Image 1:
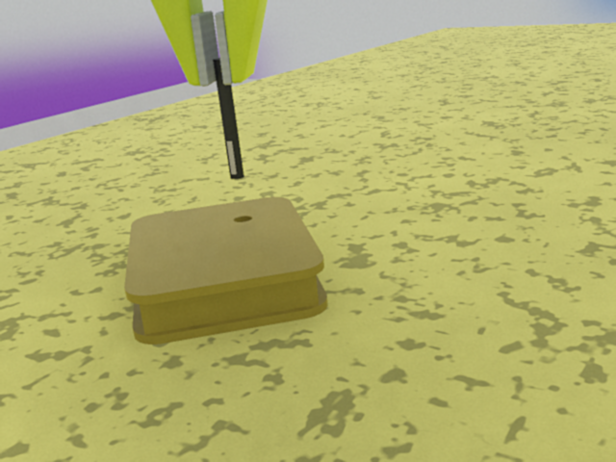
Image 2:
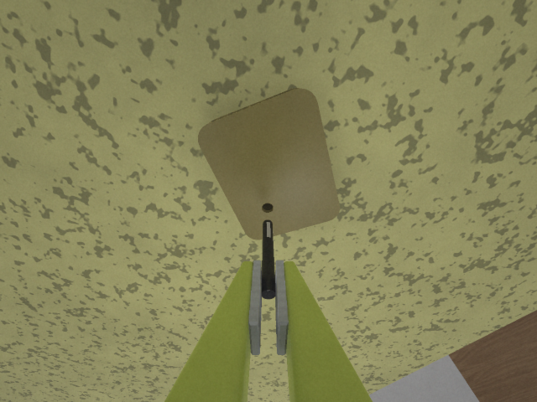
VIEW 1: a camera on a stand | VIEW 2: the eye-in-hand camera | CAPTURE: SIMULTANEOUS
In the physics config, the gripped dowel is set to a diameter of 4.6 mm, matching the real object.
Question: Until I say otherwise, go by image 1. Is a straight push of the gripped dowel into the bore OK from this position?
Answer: Yes. It's lined up and straight, so push it straight in.

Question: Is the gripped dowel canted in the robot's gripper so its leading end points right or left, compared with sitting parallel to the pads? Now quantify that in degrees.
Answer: right, 1°
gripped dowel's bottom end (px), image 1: (237, 177)
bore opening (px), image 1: (243, 218)
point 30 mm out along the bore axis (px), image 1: (231, 128)
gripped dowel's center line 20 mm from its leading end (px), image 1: (228, 115)
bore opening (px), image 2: (267, 208)
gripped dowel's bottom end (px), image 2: (267, 223)
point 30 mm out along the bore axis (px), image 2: (267, 247)
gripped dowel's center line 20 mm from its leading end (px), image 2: (268, 254)
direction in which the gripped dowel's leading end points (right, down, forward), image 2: [-0.01, -0.50, 0.87]
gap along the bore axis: 0.0141 m
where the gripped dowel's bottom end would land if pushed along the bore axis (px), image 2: (267, 207)
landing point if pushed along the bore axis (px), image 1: (242, 219)
